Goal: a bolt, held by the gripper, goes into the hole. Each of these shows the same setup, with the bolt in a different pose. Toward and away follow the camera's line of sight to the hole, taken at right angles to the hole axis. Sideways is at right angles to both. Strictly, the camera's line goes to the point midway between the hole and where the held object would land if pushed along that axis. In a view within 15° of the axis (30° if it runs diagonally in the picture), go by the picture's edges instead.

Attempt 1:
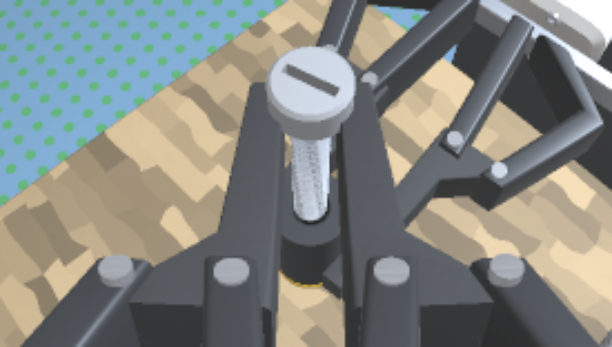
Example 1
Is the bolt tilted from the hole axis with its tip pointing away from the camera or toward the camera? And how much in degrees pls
0°
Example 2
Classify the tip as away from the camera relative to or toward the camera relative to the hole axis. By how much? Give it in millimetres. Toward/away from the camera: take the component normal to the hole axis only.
0 mm
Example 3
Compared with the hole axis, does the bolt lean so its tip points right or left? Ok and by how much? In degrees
0°
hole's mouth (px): (310, 207)

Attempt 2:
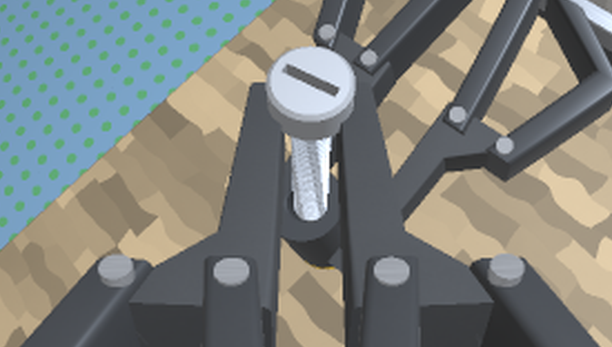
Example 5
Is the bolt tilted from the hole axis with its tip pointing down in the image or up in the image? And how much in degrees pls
down, 6°
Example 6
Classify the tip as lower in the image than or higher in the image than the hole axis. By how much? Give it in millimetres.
lower, 2 mm
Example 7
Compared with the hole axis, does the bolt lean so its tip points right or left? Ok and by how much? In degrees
left, 10°
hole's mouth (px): (303, 201)

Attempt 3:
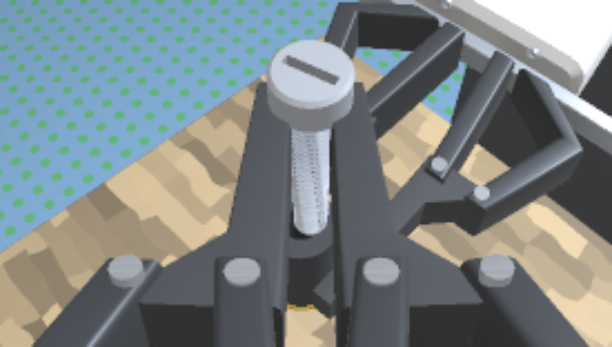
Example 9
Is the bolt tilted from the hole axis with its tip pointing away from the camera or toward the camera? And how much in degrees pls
0°
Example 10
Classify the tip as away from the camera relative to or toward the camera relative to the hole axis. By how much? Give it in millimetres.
toward, 5 mm
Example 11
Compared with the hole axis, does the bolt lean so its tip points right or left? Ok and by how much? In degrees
0°
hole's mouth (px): (300, 223)

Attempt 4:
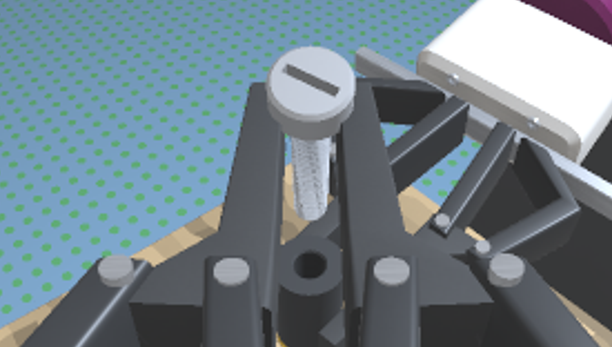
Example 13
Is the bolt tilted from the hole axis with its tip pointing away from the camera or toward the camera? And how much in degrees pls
away, 17°
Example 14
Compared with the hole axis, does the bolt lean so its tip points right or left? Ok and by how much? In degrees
0°
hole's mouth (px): (309, 264)

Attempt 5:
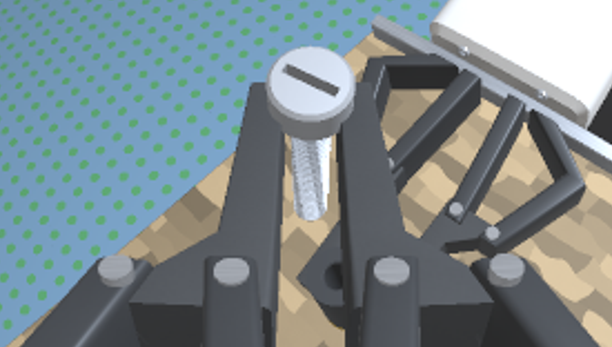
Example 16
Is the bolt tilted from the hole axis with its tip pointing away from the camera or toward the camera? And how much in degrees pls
away, 4°
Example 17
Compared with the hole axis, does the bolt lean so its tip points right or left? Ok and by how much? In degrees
left, 9°
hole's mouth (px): (336, 276)
